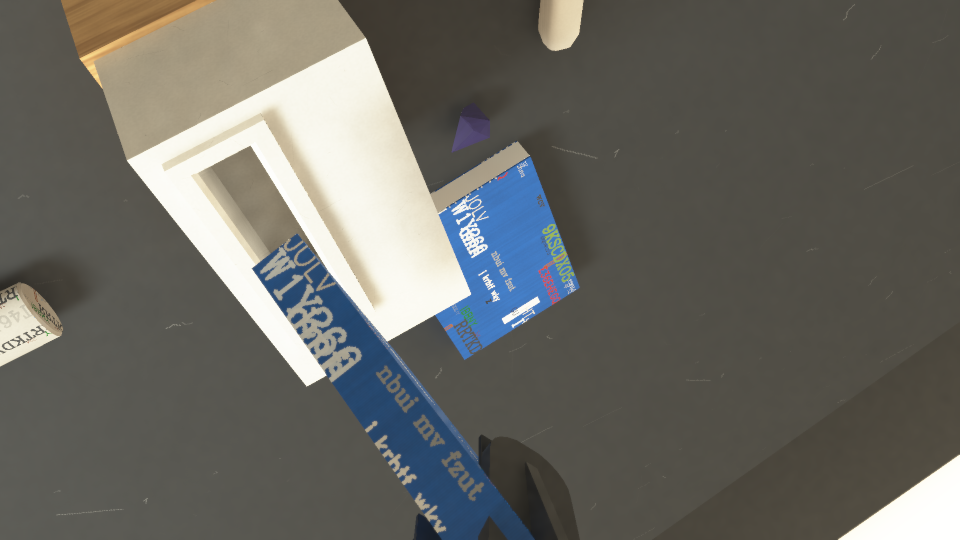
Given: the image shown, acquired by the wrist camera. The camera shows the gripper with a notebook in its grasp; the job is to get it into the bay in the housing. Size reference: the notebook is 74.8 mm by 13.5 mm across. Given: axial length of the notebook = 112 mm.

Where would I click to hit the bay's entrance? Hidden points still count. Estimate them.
x=286, y=253
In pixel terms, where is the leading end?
x=336, y=319
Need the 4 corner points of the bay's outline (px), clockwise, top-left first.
x=198, y=176, x=252, y=148, x=354, y=313, x=313, y=336
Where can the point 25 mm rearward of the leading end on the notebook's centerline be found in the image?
x=383, y=382
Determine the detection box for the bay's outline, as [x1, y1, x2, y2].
[198, 148, 354, 336]
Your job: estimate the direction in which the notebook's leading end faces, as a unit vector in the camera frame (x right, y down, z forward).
[-0.57, -0.61, 0.54]
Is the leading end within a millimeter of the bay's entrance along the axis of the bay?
no
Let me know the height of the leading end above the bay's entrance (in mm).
23.6
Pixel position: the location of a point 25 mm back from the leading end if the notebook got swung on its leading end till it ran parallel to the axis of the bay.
x=370, y=387
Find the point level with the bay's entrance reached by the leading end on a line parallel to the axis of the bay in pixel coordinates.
x=308, y=263
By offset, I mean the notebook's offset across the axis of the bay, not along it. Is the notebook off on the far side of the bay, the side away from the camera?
Yes
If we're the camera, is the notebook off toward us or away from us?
away from us
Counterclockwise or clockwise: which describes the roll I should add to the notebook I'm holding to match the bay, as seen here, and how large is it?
Clockwise, 5°.
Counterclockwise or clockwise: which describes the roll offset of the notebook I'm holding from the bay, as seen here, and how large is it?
Counterclockwise, 5°.
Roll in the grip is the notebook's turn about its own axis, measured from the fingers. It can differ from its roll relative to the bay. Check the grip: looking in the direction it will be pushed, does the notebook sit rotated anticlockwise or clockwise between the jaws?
It sits rotated clockwise between the jaws.
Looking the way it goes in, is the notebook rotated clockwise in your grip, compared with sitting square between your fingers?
Yes
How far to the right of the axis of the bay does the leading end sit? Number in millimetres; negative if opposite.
+4.4
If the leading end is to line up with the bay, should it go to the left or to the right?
left
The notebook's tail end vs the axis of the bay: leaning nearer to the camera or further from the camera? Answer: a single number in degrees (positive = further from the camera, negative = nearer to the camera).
+3
